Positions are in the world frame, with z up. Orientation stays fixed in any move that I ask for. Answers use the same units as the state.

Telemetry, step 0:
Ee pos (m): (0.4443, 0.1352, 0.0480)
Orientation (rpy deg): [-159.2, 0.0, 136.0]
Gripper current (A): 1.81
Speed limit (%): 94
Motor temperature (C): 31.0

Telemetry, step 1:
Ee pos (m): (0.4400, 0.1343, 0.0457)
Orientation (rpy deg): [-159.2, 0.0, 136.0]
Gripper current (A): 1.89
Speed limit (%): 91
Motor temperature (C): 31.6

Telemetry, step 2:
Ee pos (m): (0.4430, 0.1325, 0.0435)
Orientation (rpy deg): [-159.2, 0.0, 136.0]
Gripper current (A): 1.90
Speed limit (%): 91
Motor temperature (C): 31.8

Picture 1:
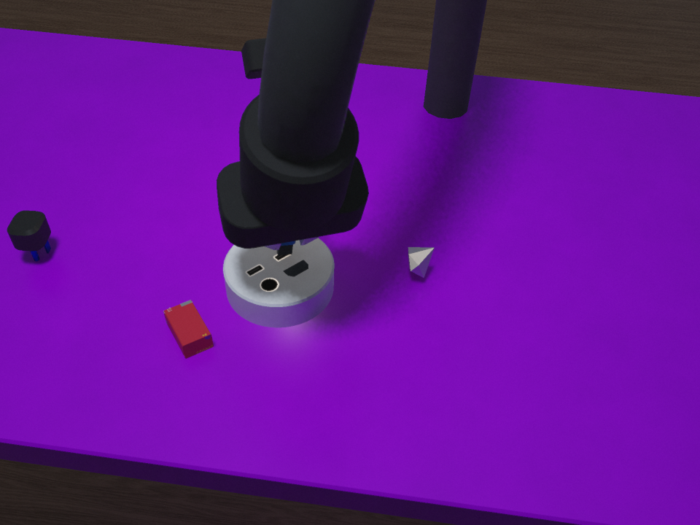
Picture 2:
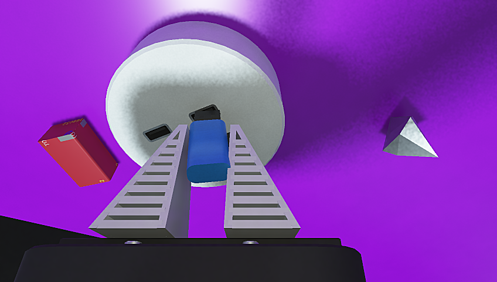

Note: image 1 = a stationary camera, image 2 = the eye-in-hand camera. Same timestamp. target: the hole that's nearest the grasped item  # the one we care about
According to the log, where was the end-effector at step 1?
(0.4400, 0.1343, 0.0457)
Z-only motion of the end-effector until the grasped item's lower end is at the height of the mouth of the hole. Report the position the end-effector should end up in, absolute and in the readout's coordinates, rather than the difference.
(0.4430, 0.1325, 0.0425)
